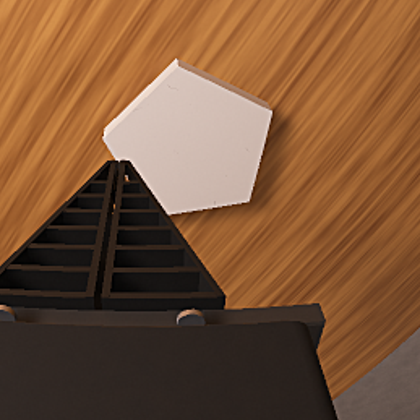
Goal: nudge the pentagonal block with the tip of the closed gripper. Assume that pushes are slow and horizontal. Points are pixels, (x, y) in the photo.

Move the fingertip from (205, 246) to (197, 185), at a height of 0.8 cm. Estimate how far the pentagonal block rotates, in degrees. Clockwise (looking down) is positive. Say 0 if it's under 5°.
0
